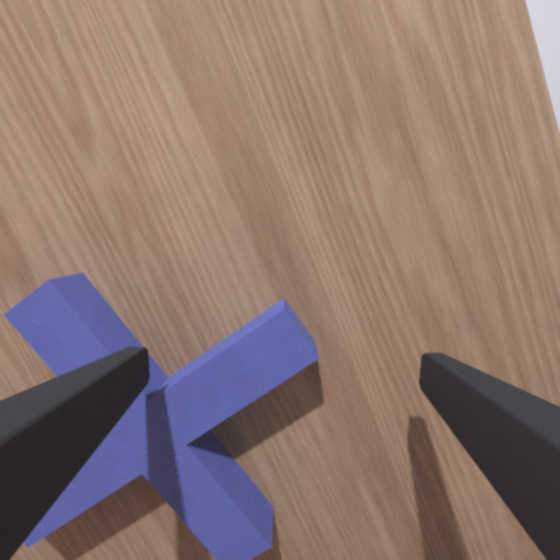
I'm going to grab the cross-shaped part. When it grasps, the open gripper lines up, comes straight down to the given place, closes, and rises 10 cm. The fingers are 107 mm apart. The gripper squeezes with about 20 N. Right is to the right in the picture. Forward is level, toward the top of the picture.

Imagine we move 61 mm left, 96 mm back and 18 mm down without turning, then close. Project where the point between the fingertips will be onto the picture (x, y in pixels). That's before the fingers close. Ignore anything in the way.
[164, 527]

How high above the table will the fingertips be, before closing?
10 mm

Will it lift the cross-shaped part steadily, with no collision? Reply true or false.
false
